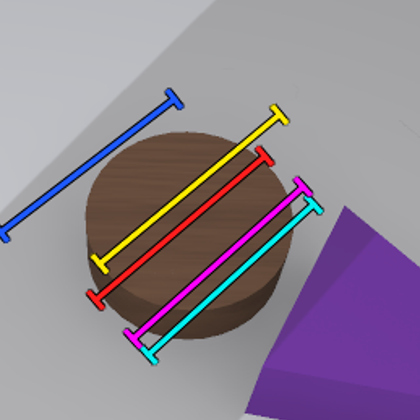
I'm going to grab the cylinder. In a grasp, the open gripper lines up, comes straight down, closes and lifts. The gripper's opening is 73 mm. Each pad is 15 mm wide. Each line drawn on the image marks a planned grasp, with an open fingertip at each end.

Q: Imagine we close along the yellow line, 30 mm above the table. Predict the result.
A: The fingers miss it, and close on air.
